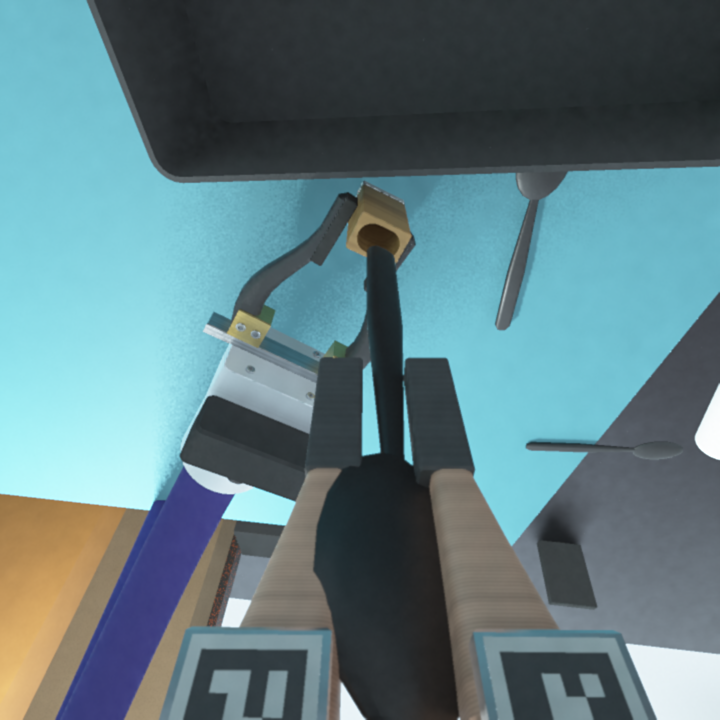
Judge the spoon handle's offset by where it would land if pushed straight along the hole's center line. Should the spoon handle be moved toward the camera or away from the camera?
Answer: away from the camera
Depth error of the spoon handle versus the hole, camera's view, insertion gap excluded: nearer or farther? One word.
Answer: nearer
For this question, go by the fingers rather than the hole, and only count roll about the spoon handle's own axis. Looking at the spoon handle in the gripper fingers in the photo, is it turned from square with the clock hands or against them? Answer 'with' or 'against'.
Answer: with
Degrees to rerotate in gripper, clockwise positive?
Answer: -26°
